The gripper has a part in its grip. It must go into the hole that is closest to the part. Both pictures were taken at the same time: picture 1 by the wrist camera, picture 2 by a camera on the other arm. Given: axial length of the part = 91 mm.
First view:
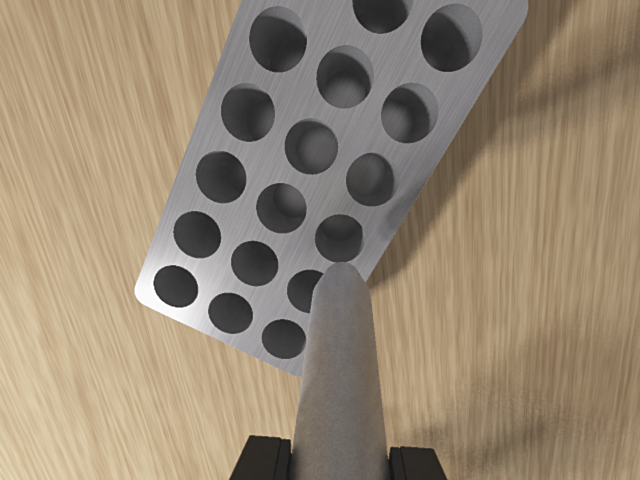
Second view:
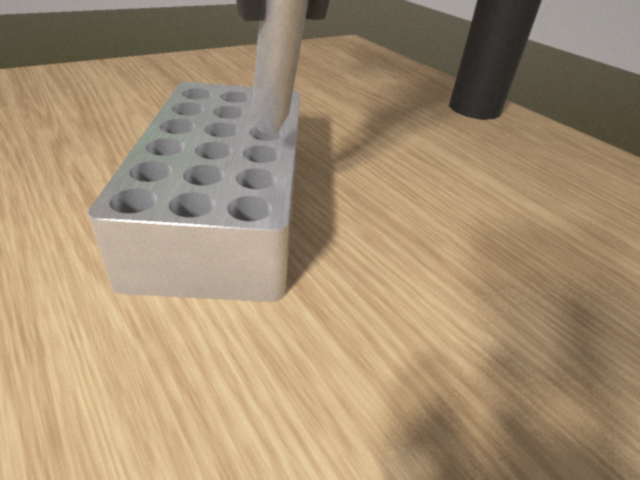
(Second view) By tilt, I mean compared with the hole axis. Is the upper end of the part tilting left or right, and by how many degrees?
Right, 5 degrees
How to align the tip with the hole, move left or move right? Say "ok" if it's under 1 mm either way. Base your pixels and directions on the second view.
left
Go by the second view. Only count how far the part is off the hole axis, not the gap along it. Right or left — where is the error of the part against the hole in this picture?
Right
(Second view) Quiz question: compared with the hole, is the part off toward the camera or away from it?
Toward it
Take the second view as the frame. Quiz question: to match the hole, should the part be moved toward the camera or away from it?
Away from it
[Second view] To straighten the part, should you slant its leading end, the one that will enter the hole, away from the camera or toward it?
toward
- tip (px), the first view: x=341, y=275
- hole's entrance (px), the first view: x=339, y=239
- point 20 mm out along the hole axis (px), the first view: x=340, y=250
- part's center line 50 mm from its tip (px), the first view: x=340, y=374
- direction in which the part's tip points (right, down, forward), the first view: [0.07, -0.52, 0.85]
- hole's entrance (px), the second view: x=261, y=153
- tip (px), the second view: x=268, y=126
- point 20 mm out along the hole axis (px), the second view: x=261, y=127
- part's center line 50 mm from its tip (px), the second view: x=277, y=57
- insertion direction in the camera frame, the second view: [-0.08, 0.77, 0.63]
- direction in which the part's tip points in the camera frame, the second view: [-0.20, 0.57, 0.80]
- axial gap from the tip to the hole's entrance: 25 mm
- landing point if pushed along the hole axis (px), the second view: x=268, y=160
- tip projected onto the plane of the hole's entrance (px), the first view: x=341, y=258
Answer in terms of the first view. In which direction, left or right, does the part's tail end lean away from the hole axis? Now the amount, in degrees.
left, 2°
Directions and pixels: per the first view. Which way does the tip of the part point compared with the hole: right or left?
Right
